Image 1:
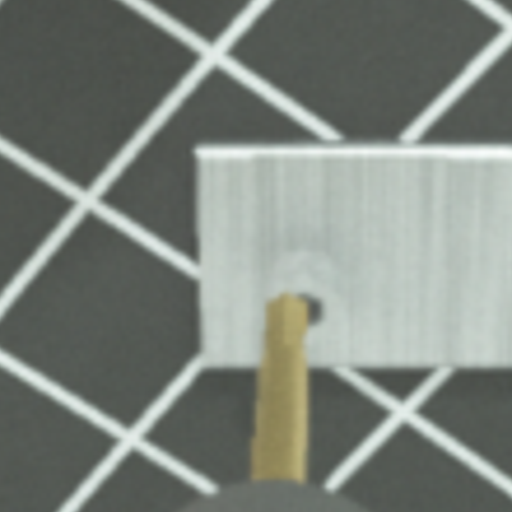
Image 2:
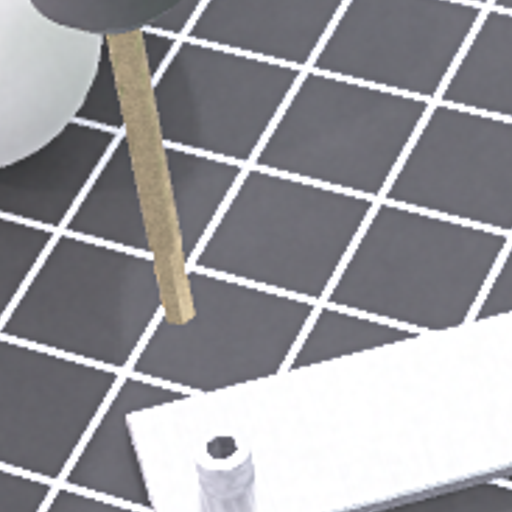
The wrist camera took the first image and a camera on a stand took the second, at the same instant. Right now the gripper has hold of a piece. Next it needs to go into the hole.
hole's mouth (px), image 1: (303, 311)
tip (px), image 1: (286, 311)
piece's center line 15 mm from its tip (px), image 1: (282, 393)
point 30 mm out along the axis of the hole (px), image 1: (298, 509)
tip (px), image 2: (179, 315)
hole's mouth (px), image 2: (221, 447)
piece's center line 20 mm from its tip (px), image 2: (151, 170)
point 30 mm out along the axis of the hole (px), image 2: (187, 259)
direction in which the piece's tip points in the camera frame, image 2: [0.13, 0.67, 0.73]
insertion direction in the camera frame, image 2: [0.11, 0.60, 0.79]
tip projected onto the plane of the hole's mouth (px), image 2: (195, 398)
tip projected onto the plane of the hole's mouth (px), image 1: (289, 230)
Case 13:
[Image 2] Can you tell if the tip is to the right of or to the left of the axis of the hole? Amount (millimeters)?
1.8 mm left
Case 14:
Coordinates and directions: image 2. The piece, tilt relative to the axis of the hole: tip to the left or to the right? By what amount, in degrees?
0.4 degrees right
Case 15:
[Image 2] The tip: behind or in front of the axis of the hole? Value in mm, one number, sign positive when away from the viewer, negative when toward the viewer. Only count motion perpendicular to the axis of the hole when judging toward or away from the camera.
7.3
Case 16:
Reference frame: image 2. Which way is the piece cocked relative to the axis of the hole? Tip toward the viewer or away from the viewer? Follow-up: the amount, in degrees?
5.3 degrees toward
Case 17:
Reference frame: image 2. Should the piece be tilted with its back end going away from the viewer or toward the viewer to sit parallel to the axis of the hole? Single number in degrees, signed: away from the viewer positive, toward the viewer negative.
-5.3
